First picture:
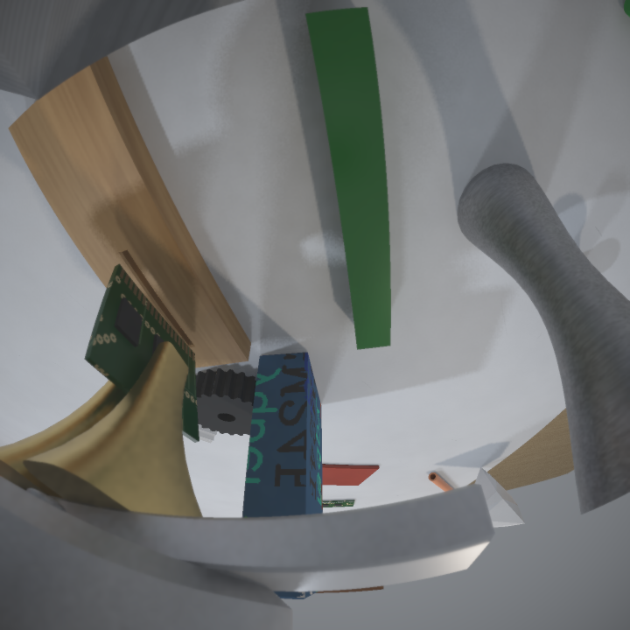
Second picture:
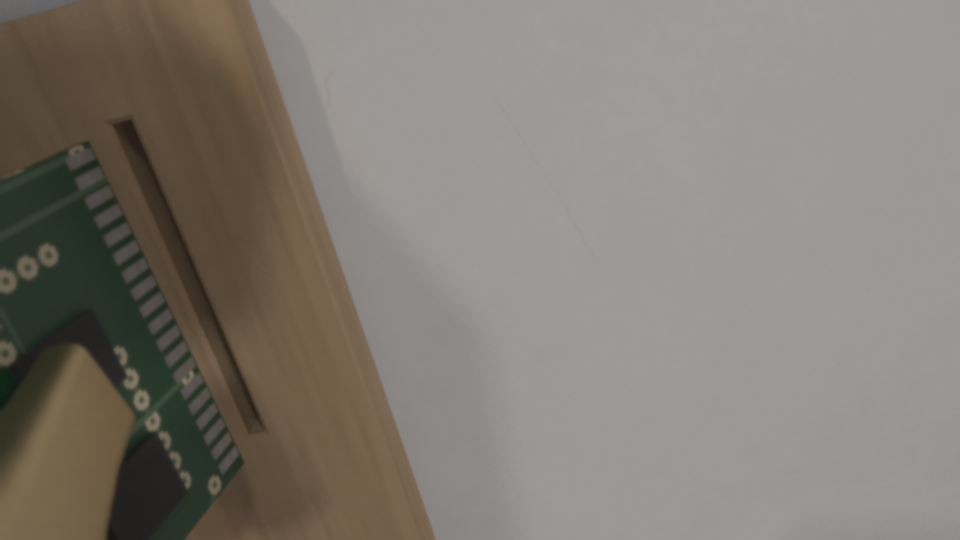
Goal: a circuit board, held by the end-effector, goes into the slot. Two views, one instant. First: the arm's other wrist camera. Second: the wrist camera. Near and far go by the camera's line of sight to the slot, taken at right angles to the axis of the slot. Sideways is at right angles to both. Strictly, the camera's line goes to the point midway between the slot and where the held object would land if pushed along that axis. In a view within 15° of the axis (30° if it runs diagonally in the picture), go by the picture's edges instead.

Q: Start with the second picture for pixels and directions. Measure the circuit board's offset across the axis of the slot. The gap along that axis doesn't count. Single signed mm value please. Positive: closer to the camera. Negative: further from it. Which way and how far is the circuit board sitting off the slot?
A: -1.1
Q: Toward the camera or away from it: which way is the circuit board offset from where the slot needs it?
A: Away
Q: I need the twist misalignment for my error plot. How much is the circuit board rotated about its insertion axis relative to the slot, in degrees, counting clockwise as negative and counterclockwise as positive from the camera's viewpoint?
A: 3°
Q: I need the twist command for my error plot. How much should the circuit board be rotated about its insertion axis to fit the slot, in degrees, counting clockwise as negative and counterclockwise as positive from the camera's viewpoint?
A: -3°
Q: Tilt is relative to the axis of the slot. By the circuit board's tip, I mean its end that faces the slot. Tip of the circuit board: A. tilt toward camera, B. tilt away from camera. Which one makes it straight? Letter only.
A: B
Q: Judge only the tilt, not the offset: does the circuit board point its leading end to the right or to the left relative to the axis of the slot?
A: Right
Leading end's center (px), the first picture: (158,314)
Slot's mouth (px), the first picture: (159,304)
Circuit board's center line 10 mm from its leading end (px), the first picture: (154,339)
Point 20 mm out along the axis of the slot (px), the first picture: (136,358)
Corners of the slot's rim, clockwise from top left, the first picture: (120,253), (126,251), (193,345), (188,346)
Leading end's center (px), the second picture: (168,315)
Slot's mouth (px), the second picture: (194,293)
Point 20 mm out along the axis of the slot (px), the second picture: (124,394)
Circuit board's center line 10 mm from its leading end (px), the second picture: (107,366)
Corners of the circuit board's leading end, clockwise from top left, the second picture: (78,143), (90,140), (245,461), (233,461)
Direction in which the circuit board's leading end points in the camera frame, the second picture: [0.26, -0.45, 0.85]
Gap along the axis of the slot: 4.5 mm
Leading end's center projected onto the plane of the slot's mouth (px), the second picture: (182,295)
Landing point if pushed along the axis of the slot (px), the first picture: (162,303)
